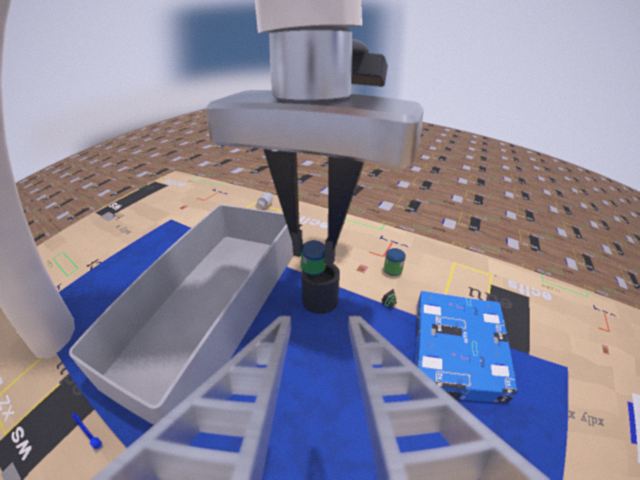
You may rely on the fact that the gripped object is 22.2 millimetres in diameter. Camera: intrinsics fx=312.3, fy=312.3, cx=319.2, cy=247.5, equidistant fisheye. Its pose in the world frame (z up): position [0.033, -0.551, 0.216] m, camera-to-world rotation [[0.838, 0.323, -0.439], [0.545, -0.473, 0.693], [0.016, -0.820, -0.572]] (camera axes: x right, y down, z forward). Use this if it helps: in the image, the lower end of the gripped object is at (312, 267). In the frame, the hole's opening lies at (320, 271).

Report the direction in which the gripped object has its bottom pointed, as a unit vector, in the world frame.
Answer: [-0.12, 0.08, -0.99]

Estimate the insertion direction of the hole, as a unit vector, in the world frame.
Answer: [0.00, 0.00, -1.00]

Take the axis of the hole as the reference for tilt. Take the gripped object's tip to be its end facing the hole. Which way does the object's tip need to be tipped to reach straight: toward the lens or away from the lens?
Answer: Toward the lens, by 8°.

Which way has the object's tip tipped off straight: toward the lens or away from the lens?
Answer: Away from the lens, by 8°.

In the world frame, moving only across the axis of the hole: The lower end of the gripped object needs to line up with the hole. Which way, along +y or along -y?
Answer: +y

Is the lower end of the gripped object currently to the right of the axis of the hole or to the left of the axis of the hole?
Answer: left

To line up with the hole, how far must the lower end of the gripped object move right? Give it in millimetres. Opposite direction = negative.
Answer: +7

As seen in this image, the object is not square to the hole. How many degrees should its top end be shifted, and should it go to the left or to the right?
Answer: 3 degrees, to the left

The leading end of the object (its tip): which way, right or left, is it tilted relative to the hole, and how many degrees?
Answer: Left, 3°
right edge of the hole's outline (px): (334, 271)
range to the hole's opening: 28.2 cm
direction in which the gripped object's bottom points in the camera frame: [-0.07, 0.74, 0.67]
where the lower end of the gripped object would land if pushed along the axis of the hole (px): (312, 271)
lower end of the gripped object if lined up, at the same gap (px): (320, 268)
